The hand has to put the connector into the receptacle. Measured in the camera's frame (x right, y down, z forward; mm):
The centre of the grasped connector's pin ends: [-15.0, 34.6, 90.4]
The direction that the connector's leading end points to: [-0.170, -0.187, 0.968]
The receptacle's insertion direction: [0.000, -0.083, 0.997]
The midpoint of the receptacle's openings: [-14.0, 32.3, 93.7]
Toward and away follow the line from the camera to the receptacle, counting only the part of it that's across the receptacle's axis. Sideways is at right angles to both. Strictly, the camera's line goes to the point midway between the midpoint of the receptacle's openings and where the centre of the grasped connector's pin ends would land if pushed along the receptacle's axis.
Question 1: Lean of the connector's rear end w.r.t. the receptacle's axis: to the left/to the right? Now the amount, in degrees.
Right, 11°
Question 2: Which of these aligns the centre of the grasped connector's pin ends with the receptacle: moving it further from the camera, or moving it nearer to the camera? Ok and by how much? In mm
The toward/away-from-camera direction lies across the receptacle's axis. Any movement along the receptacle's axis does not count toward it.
Nearer, 2 mm
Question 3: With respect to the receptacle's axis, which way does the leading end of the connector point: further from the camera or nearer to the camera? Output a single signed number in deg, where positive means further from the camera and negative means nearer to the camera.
-2
